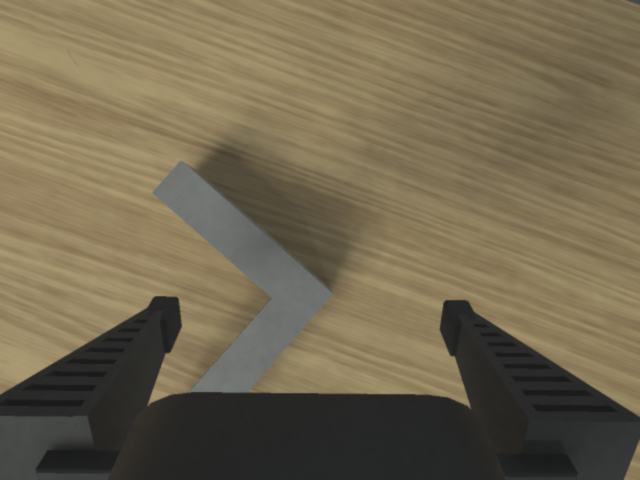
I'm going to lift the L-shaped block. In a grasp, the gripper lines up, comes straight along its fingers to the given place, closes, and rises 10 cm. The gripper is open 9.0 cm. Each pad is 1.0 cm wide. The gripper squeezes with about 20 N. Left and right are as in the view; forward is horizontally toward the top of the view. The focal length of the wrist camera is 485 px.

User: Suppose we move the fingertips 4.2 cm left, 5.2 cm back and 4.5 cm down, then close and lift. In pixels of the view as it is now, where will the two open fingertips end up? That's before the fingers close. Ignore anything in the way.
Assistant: (112, 418) and (319, 420)

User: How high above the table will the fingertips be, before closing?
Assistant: 0.7 cm

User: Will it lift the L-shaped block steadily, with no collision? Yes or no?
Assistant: No
